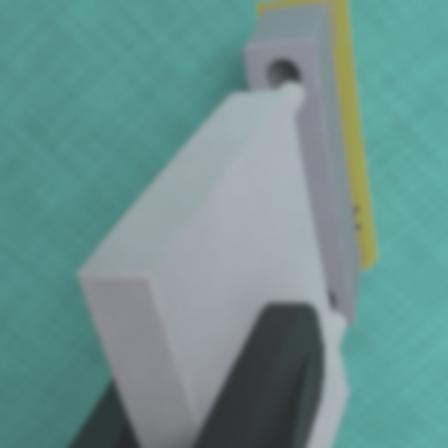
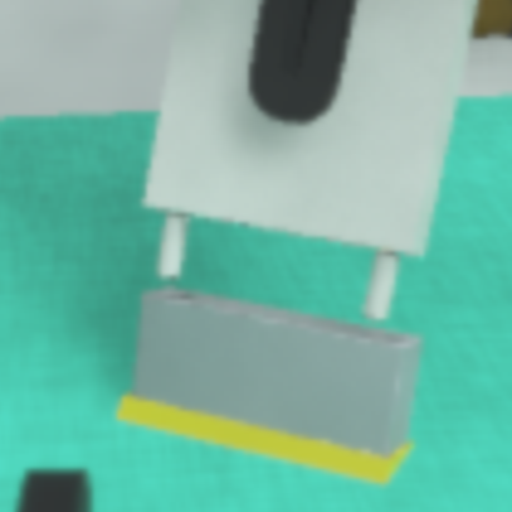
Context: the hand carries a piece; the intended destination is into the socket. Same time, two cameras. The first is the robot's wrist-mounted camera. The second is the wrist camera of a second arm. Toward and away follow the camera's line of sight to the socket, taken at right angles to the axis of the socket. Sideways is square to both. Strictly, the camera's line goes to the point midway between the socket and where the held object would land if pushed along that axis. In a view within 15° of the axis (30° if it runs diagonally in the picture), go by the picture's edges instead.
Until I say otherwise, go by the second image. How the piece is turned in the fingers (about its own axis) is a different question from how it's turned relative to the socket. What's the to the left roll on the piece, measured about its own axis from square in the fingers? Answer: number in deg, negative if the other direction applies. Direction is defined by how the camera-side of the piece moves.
-1

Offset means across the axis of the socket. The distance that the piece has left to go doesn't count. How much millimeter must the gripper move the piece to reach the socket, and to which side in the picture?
2.6 mm to the right

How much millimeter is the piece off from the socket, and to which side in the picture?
2.6 mm to the left

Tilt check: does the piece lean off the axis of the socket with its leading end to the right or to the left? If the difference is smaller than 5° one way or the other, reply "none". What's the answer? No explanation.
none

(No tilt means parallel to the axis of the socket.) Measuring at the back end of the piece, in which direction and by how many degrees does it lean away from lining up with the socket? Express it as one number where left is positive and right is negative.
-4°

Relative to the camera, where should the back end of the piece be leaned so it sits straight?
Toward the camera

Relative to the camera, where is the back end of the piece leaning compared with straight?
Away from the camera

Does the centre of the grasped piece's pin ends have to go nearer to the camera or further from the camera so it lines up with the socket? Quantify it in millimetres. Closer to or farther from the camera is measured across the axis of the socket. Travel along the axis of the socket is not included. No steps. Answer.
1.4 mm further

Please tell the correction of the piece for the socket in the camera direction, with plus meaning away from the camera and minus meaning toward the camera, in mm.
+1.4 mm
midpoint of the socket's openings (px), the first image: (300, 196)
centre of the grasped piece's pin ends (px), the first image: (313, 214)
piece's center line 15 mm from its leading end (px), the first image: (288, 262)
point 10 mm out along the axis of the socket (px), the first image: (293, 226)
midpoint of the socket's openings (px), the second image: (279, 314)
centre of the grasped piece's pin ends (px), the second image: (267, 298)
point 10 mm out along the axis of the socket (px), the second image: (285, 262)
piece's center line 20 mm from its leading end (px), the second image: (288, 191)
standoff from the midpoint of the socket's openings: 3.1 mm
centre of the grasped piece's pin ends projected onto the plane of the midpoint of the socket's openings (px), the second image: (265, 314)
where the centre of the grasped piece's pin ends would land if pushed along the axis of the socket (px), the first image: (315, 205)
